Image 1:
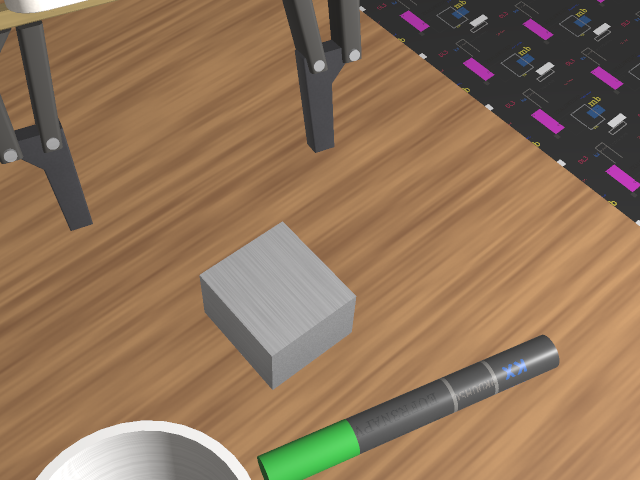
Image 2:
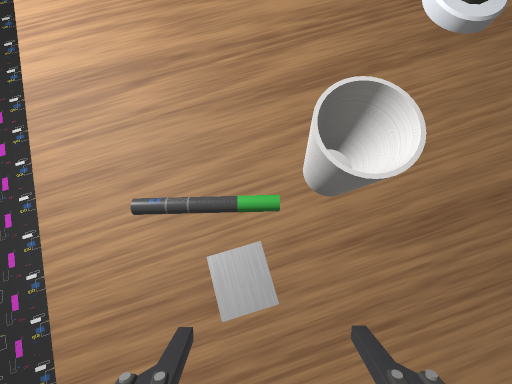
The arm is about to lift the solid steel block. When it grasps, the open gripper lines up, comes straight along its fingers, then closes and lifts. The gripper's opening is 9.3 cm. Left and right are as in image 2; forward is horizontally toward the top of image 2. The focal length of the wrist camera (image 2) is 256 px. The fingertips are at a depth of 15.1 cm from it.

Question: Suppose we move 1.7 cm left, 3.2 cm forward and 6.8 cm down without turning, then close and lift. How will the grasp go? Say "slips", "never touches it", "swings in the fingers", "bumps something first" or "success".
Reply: success
